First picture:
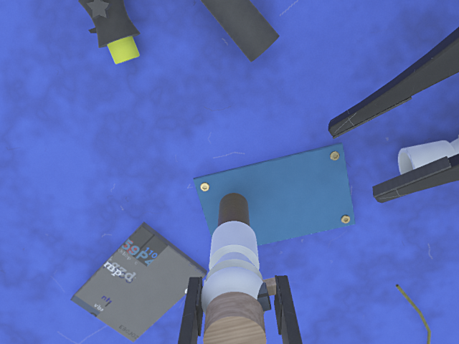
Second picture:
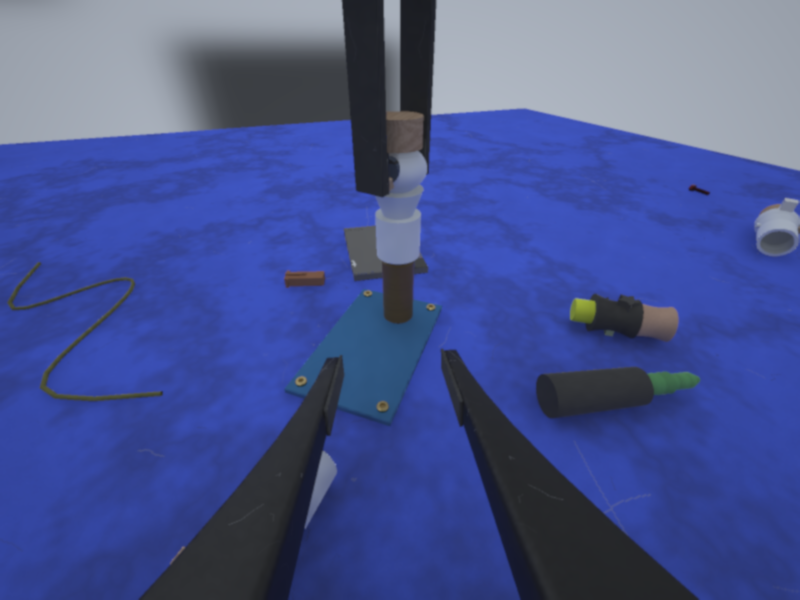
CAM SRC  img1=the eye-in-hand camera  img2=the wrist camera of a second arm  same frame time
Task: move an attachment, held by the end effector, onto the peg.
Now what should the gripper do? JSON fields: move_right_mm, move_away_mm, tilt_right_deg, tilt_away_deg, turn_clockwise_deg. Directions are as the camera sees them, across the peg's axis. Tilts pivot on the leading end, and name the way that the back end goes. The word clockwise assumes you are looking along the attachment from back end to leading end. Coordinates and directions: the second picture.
{"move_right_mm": 0.0, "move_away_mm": 0.2, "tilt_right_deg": 0, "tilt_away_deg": 0, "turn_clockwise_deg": 0}
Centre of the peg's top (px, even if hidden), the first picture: (233, 238)
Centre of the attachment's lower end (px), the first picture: (234, 240)
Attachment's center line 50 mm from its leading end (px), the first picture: (234, 314)
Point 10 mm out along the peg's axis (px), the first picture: (233, 249)
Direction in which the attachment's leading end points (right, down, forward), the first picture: [0.00, -0.34, 0.94]
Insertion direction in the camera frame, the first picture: [0.00, -0.34, 0.94]
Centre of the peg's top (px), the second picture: (398, 257)
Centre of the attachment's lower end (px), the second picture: (398, 253)
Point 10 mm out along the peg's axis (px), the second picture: (398, 239)
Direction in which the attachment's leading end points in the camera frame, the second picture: [0.00, 0.81, 0.59]
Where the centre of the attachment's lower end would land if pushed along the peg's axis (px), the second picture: (398, 257)
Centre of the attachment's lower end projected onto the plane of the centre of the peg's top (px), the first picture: (234, 238)
